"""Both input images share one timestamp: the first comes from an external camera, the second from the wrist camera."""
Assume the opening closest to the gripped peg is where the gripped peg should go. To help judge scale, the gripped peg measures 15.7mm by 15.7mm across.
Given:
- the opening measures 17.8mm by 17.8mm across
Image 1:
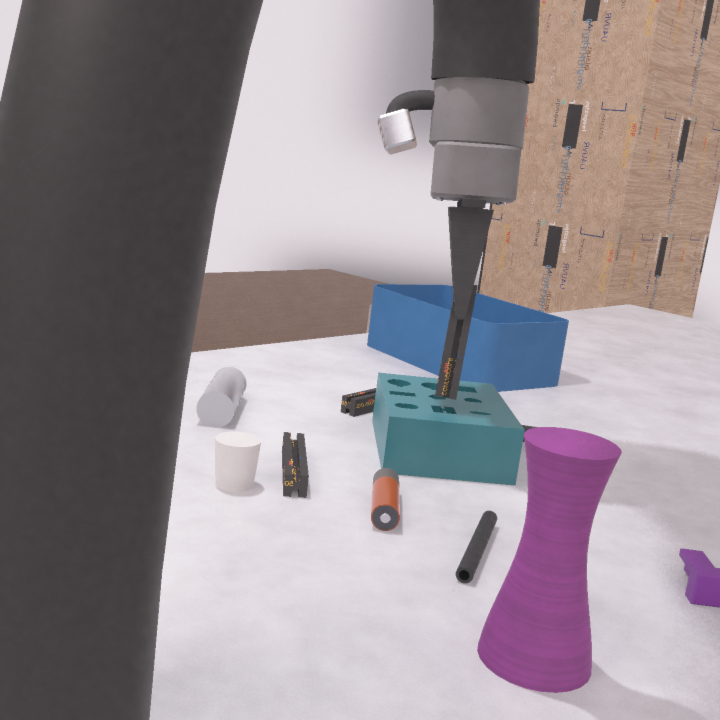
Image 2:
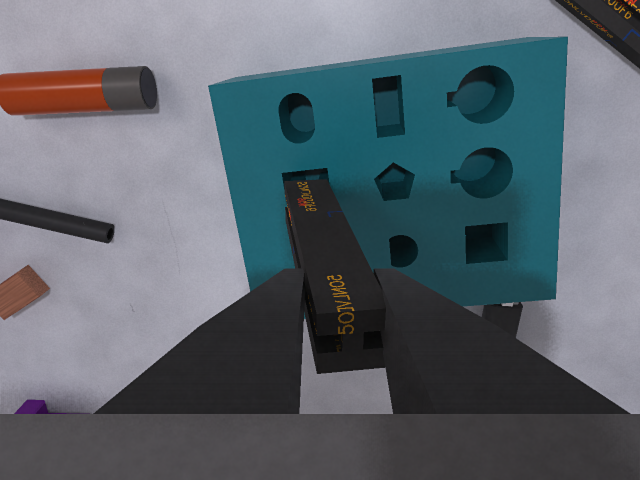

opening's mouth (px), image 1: [443, 409]
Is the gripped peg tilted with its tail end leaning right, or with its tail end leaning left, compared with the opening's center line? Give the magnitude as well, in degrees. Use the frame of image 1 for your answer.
3° right
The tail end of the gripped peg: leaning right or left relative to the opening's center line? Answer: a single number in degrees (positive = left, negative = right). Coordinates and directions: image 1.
-3
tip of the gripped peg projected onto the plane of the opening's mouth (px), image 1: [443, 409]
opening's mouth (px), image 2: [307, 192]
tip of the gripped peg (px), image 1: [445, 397]
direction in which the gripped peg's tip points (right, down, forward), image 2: [-0.14, -0.42, 0.90]
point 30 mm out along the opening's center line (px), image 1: [448, 371]
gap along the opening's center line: 9.6 mm
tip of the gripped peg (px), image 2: [305, 200]
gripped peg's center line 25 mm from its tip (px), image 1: [451, 365]
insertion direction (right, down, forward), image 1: [-0.11, 0.97, 0.23]
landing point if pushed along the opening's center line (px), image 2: [308, 192]
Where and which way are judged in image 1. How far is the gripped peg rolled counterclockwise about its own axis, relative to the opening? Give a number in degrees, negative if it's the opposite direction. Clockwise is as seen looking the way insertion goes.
-7
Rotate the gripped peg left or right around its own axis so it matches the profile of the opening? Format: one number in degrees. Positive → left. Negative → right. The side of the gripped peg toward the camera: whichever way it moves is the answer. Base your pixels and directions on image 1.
-7
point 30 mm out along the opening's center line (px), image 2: [299, 218]
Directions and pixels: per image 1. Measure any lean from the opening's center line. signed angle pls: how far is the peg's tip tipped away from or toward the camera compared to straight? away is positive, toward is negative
-12°
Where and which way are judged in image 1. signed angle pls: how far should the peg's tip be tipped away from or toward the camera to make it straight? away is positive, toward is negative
+12°
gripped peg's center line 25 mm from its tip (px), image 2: [314, 226]
